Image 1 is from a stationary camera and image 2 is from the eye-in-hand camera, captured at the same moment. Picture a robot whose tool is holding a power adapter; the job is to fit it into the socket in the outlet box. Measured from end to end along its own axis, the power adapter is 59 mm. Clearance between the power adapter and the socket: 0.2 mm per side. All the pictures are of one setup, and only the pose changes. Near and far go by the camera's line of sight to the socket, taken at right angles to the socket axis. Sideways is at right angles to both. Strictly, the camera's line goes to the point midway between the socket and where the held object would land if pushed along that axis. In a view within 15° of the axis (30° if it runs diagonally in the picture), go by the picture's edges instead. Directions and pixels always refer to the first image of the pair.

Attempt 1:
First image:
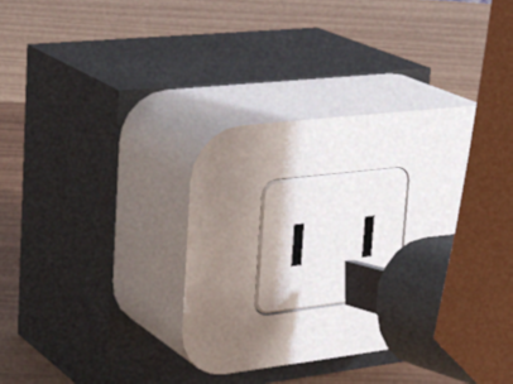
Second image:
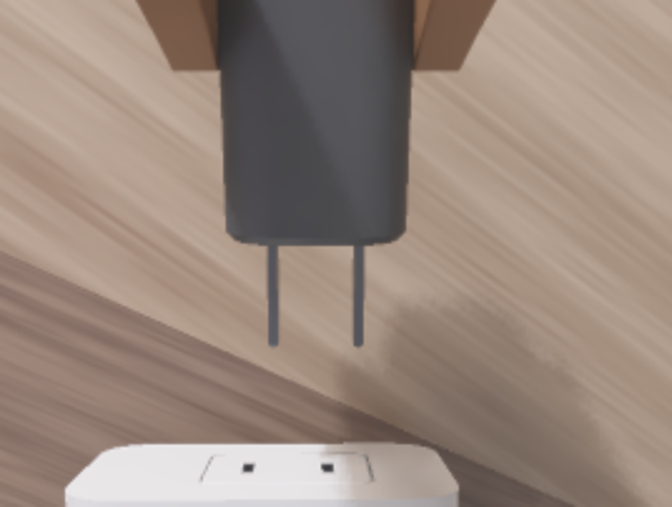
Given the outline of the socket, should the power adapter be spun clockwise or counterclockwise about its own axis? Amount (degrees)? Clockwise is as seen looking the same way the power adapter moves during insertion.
1° counterclockwise

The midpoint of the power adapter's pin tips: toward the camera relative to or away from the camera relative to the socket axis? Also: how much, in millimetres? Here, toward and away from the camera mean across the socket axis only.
4.6 mm toward
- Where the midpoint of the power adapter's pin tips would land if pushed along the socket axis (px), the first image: (308, 235)

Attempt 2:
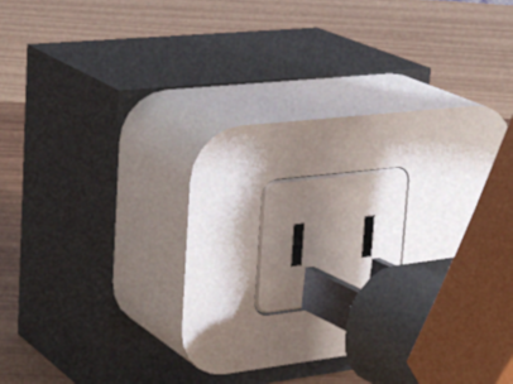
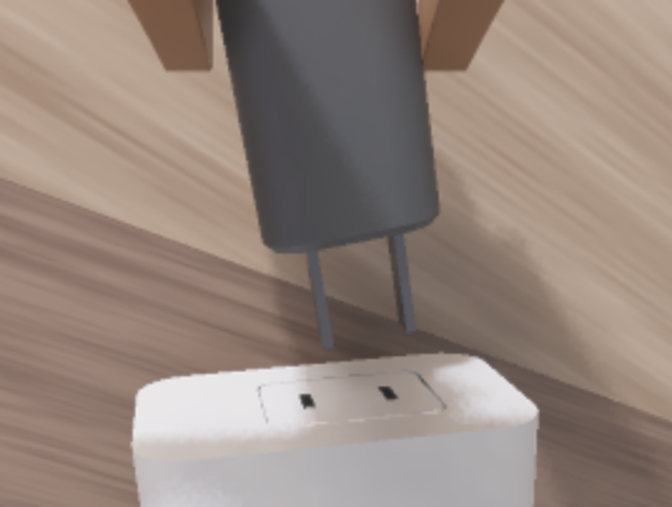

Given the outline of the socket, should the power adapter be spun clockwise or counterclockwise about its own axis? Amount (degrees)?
2° counterclockwise

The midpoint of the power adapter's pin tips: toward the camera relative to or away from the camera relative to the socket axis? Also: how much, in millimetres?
1.8 mm toward
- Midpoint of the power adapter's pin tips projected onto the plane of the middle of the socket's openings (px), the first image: (309, 264)

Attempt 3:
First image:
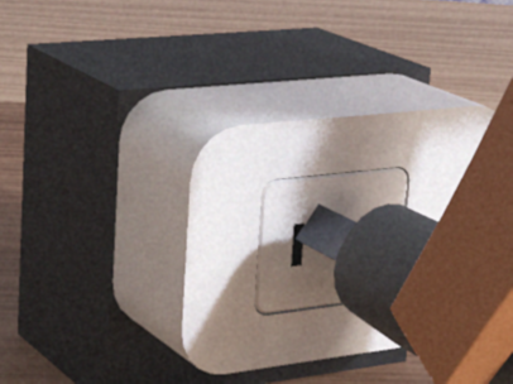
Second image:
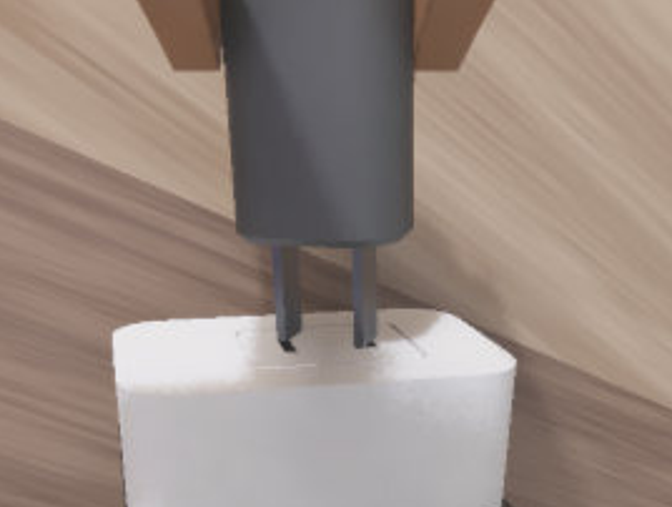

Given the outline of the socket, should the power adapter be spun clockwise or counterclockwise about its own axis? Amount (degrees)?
36° counterclockwise

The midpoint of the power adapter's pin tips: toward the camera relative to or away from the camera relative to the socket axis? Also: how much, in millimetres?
0.1 mm away
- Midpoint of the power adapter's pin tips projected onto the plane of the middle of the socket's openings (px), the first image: (333, 241)

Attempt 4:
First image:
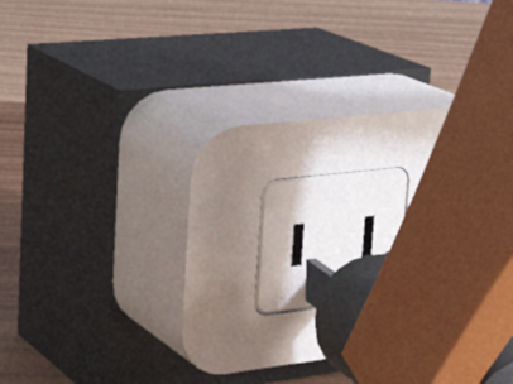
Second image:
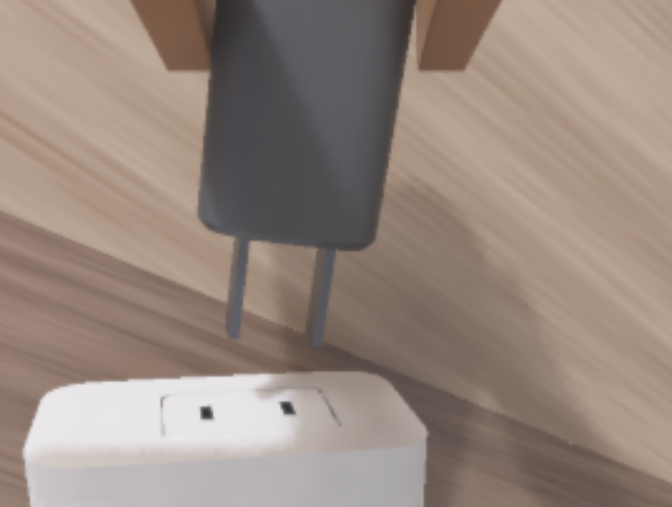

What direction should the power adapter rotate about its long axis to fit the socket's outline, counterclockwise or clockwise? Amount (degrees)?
2° clockwise

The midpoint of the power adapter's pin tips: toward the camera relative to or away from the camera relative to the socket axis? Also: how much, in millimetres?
3.1 mm toward
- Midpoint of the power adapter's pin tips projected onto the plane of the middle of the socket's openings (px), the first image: (308, 251)

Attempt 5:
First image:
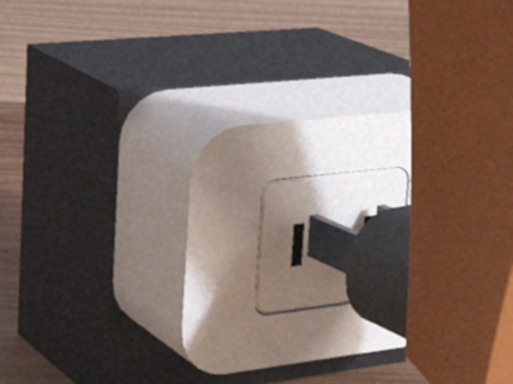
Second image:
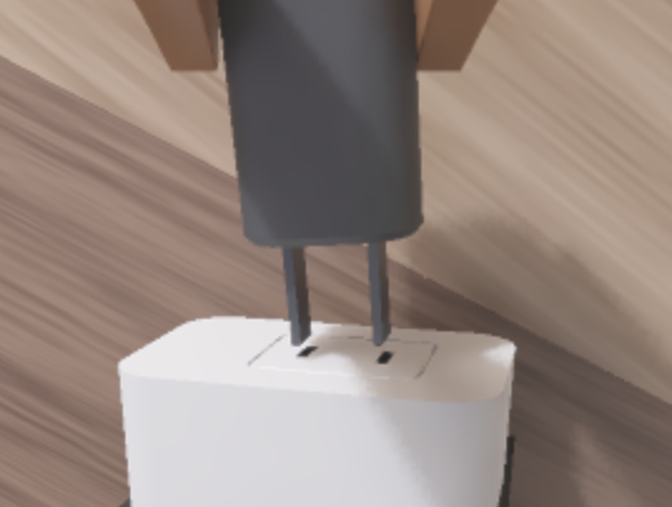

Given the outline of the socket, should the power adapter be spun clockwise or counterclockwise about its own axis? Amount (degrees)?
0°

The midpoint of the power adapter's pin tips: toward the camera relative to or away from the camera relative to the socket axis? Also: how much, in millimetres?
1.3 mm toward
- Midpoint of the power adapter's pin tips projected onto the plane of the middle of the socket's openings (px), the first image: (334, 223)

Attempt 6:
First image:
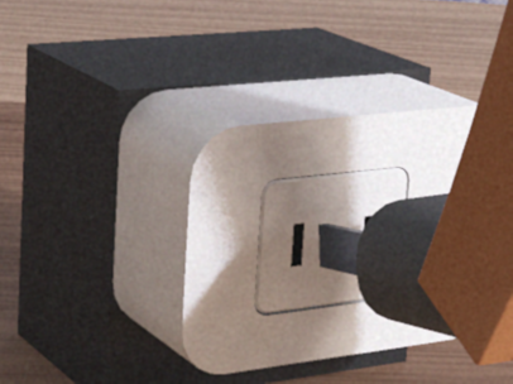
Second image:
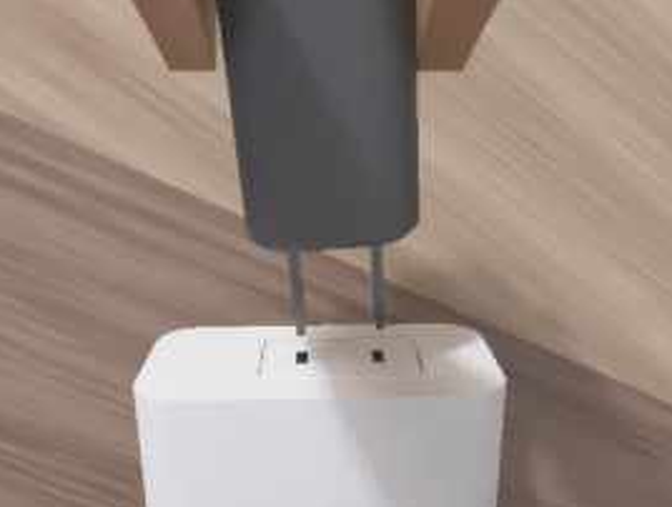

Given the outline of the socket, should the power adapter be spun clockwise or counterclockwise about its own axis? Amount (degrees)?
0°

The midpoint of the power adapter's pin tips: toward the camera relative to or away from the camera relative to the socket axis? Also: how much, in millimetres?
1.0 mm toward
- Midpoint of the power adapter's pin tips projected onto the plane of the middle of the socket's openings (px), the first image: (333, 228)
